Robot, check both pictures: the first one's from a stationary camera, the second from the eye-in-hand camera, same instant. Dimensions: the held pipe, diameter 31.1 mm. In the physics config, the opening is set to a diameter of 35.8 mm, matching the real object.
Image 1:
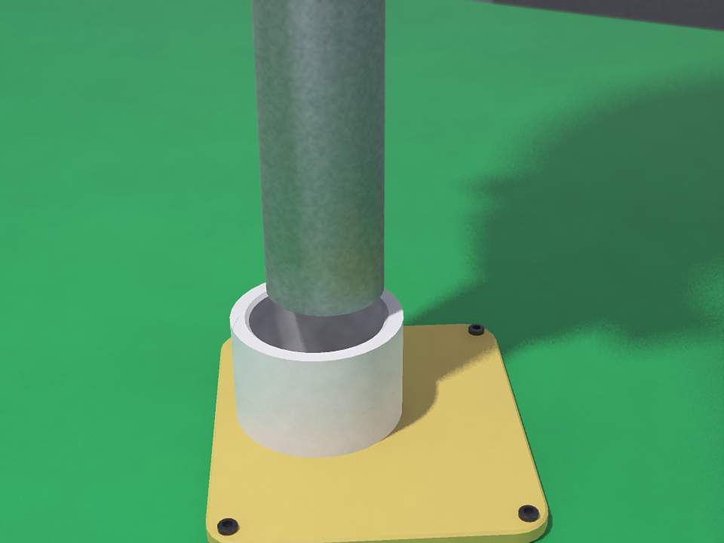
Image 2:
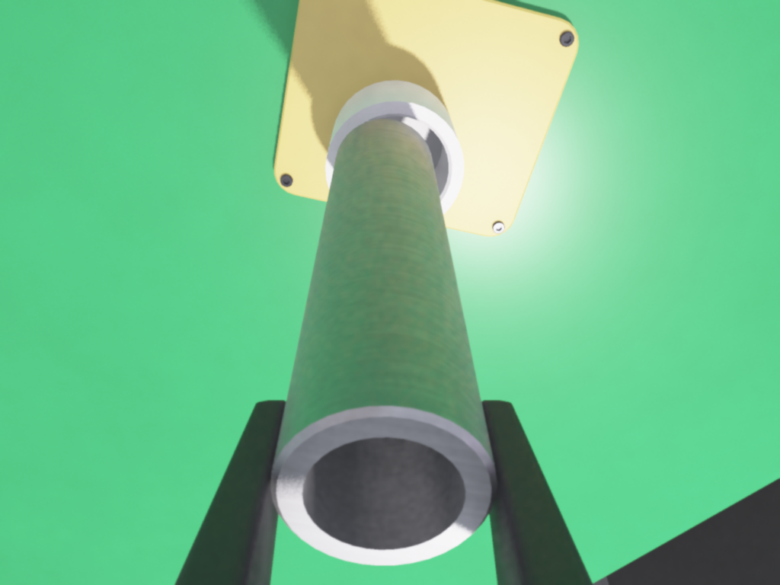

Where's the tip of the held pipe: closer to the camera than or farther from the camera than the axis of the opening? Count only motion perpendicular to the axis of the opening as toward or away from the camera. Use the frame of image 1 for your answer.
farther
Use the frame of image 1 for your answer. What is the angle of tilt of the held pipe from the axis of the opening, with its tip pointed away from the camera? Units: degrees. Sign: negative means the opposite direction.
0.0
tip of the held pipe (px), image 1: (325, 286)
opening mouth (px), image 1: (316, 314)
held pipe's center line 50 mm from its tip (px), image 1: (321, 106)
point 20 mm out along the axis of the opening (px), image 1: (314, 246)
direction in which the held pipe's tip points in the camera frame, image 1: [0.01, 0.88, 0.48]
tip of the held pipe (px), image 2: (383, 167)
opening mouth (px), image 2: (394, 171)
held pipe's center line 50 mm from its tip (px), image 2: (383, 235)
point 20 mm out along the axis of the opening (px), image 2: (395, 194)
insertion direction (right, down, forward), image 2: [0.00, -0.52, 0.86]
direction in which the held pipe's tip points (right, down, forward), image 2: [0.00, -0.52, 0.86]
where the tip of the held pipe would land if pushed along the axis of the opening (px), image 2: (383, 161)
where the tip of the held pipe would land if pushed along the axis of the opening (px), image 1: (325, 305)
